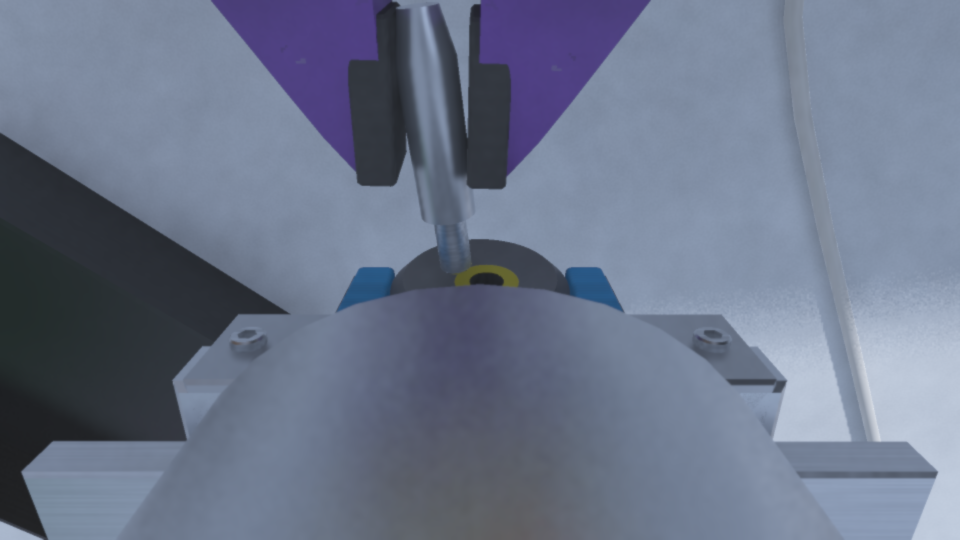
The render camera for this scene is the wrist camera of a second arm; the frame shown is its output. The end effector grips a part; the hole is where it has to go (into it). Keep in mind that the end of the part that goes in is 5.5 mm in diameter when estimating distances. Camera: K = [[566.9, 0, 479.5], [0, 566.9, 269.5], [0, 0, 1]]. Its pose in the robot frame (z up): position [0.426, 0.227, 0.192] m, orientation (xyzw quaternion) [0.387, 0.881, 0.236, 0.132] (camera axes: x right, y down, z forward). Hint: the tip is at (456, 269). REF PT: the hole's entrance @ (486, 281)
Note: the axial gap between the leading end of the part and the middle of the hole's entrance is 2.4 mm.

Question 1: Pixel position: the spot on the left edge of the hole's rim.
(469, 281)
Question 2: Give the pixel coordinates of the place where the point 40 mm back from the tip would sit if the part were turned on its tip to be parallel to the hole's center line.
(450, 24)
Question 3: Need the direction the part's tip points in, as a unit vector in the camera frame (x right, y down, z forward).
[0.11, 0.85, 0.51]
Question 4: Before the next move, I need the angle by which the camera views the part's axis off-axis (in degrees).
60°
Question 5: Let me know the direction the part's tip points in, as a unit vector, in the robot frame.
[0.67, 0.74, 0.00]
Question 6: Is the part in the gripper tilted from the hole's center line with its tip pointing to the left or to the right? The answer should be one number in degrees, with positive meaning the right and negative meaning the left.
6
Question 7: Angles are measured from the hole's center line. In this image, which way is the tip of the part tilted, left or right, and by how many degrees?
Right, 6 degrees
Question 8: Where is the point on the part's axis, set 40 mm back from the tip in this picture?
(420, 25)
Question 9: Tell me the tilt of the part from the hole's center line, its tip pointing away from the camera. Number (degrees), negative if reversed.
-1
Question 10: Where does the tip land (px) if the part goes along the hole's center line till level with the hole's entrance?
(457, 280)
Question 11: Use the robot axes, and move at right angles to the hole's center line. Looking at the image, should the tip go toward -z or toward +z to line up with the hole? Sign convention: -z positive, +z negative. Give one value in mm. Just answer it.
0.1
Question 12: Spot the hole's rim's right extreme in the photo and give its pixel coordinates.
(504, 281)
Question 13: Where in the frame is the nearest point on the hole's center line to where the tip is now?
(486, 269)
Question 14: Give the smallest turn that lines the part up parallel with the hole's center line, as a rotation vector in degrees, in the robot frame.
[0, 0, -6]
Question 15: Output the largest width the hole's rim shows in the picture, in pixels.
35 px
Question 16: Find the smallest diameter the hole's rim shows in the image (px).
19 px
